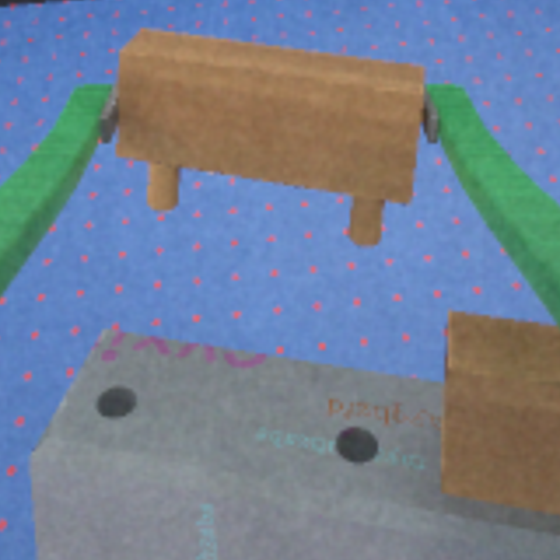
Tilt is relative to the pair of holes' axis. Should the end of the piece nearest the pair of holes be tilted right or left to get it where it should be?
right

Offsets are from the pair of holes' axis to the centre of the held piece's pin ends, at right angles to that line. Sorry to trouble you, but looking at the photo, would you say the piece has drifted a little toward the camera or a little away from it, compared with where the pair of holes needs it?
away

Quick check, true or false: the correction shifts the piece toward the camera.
True

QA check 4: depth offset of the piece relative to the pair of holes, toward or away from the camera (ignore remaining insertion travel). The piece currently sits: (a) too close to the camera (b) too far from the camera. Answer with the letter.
b

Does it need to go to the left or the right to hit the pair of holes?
left

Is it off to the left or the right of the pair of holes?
right

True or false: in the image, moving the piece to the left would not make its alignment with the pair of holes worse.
True

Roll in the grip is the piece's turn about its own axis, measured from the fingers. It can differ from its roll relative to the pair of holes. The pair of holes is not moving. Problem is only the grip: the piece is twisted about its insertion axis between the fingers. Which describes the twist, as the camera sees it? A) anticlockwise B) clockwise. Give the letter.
B

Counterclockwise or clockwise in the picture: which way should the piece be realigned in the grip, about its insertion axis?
counterclockwise
